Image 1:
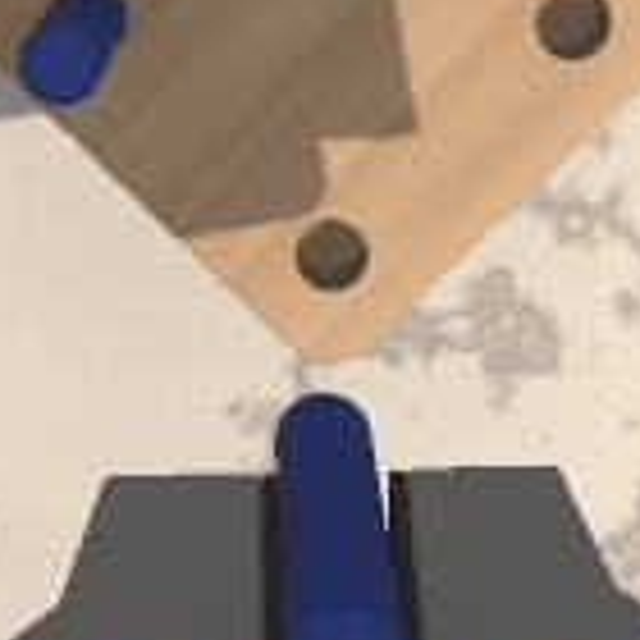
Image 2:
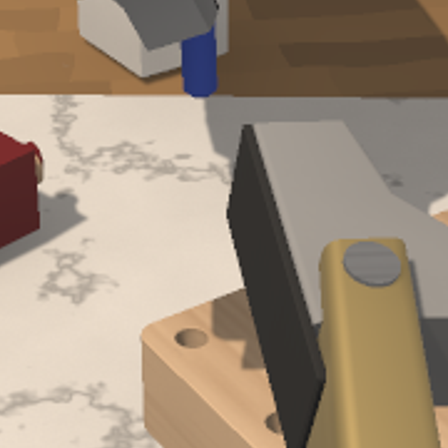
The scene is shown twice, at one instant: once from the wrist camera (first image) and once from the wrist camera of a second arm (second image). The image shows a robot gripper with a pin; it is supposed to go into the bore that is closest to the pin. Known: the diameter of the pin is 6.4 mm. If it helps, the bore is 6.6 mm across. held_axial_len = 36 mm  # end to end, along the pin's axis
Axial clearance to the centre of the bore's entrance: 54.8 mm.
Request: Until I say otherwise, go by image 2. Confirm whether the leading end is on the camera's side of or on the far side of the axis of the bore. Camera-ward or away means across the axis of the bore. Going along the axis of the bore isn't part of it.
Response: Far side
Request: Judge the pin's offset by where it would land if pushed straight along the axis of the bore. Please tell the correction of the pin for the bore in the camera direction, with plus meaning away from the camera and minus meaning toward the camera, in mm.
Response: -1.7 mm
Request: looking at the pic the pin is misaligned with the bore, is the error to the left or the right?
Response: to the right
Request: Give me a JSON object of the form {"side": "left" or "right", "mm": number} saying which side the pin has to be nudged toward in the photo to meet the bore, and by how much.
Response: {"side": "left", "mm": 2.0}
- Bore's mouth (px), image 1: (331, 256)
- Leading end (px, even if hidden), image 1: (322, 432)
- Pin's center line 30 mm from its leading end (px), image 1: (342, 629)
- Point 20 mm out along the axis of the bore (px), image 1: (337, 314)
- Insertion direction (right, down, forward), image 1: [-0.06, -0.31, 0.95]
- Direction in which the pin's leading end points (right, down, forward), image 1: [-0.08, -0.34, 0.94]
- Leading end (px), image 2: (200, 93)
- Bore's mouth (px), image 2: (191, 337)
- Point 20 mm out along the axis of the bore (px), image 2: (191, 255)
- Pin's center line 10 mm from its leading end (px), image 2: (198, 44)
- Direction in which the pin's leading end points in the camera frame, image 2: [0.10, 0.89, 0.45]
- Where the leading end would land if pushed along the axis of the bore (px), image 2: (201, 332)
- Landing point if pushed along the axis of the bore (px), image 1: (308, 238)
